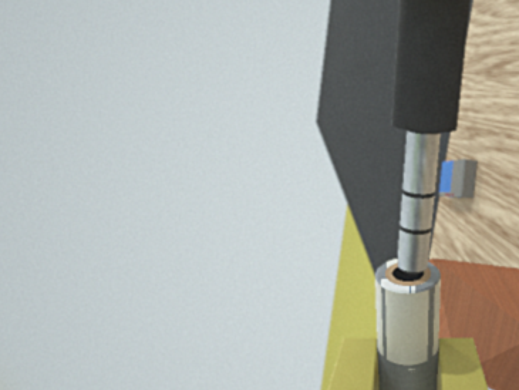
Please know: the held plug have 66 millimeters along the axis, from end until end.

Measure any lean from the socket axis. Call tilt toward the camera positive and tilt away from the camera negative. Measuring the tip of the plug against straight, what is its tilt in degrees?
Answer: +7.7°
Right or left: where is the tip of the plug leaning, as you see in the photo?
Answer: left
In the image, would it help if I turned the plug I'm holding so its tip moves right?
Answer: Yes
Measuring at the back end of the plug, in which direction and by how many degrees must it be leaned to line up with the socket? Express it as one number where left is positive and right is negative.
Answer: +4.2°
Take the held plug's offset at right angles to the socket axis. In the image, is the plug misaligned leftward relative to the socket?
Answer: No
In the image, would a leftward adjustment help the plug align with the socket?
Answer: Yes
